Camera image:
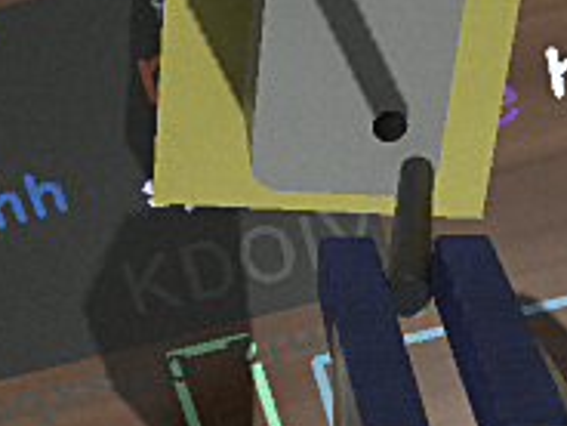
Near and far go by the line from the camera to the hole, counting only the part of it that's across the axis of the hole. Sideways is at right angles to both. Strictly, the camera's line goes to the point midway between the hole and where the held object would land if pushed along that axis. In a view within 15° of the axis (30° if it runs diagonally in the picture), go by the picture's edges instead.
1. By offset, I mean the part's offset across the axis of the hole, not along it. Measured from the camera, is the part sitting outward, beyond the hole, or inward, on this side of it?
Outward
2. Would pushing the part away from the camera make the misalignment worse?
Yes
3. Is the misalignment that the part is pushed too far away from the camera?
Yes
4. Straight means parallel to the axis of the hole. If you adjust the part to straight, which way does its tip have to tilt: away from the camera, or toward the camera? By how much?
Toward the camera, 16 degrees
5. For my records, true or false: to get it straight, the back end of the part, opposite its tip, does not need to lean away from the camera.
False
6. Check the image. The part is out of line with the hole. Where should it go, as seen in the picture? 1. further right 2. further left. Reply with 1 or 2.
2
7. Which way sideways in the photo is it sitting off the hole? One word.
right
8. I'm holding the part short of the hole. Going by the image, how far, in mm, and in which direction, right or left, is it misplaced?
1 mm, right
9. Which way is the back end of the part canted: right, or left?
It's canted left.
